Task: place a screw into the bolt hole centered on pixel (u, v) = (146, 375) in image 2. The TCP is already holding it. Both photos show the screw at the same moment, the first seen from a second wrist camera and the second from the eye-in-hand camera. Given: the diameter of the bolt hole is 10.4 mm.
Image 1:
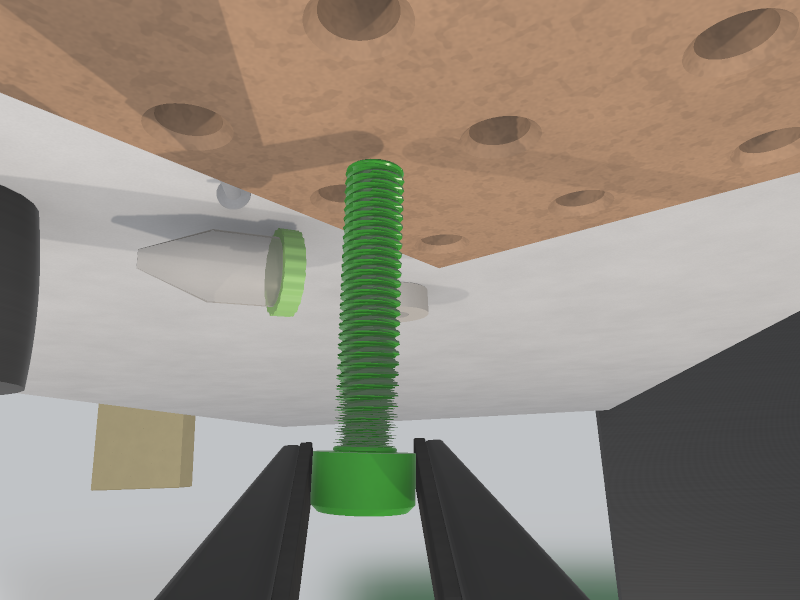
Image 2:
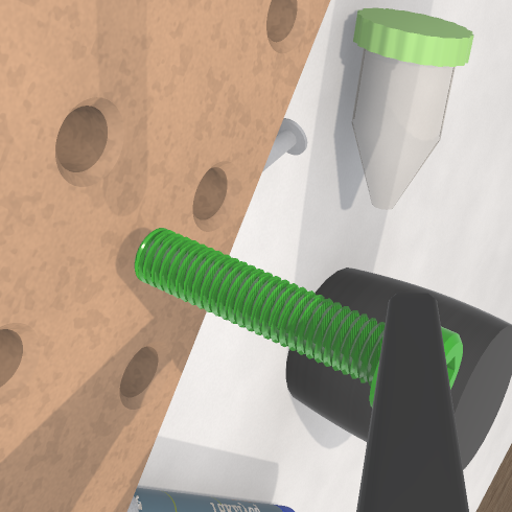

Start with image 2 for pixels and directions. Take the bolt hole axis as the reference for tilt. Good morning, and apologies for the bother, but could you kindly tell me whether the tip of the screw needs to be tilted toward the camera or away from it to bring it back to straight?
Away
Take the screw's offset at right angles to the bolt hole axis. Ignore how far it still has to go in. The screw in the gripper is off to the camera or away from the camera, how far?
To the camera, 22.6 mm.
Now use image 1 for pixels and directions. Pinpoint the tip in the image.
(375, 171)
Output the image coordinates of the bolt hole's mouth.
(188, 128)
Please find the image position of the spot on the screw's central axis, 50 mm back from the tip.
(363, 482)
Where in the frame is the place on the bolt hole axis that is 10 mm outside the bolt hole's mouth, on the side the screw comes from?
(185, 186)
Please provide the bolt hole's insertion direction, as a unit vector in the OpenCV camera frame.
[-0.04, -0.96, 0.26]
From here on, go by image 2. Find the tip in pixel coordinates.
(152, 254)
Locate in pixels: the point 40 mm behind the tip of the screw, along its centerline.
(362, 347)
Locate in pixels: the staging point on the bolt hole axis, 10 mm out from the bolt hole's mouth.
(188, 396)
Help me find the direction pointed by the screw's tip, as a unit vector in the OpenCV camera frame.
[-0.88, -0.38, 0.28]
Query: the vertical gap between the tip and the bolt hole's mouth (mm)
5.2 mm
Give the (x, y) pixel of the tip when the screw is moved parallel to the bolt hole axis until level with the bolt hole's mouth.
(128, 243)
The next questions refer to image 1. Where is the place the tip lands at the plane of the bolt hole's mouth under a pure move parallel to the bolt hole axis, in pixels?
(374, 143)
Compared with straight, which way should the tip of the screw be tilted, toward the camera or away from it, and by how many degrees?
Away from the camera, 2.6°
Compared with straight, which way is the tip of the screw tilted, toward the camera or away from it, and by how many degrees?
Toward the camera, 2.6°
